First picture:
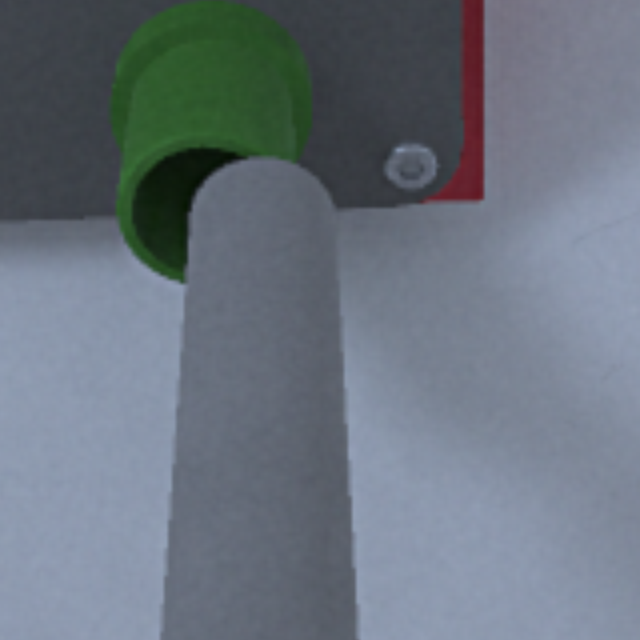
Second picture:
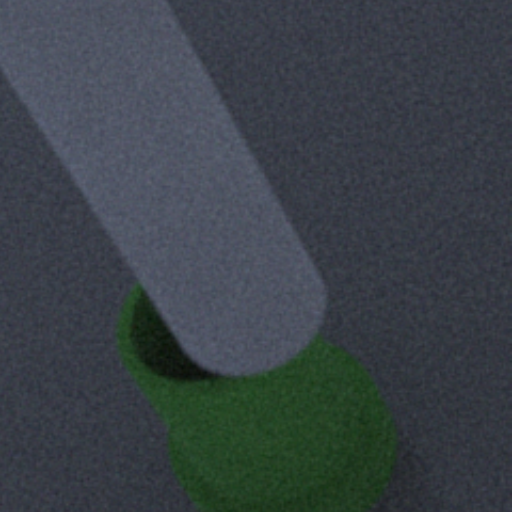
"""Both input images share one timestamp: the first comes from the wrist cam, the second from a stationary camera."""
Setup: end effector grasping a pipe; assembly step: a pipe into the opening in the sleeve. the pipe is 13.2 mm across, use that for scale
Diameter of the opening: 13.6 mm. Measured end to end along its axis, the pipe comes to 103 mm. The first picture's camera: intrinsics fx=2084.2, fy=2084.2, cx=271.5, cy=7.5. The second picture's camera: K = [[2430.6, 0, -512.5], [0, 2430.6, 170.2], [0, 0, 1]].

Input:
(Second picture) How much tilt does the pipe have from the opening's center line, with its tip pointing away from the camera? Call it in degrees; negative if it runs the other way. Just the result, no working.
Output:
0
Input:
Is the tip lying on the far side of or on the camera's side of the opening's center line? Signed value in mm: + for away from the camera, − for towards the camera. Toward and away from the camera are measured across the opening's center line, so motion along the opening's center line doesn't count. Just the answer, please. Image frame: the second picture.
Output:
-4
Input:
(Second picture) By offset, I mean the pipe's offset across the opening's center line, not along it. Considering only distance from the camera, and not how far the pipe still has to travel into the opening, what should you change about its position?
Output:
Move it farther from the camera
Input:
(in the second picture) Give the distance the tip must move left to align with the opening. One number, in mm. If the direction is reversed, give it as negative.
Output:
4
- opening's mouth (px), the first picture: [205, 212]
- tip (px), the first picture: [262, 221]
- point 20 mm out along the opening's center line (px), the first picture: [198, 332]
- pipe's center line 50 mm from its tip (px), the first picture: [260, 586]
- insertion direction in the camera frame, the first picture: [0.00, -0.41, 0.91]
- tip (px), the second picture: [250, 310]
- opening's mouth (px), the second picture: [202, 317]
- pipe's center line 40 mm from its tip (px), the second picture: [85, 38]
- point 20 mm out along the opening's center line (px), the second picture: [125, 193]
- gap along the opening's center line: 2 mm
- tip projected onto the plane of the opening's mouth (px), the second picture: [258, 324]
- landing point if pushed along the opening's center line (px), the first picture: [263, 208]
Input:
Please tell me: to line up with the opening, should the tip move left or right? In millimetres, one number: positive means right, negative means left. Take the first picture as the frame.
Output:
-5
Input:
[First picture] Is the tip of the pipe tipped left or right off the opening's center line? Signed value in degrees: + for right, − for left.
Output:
0
